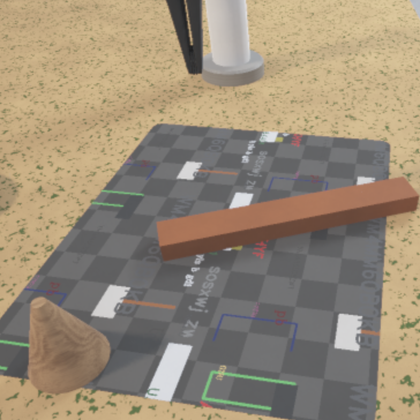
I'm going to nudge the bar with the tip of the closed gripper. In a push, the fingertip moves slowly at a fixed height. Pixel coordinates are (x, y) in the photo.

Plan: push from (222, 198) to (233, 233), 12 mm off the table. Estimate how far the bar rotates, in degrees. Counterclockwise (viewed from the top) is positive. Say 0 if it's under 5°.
17
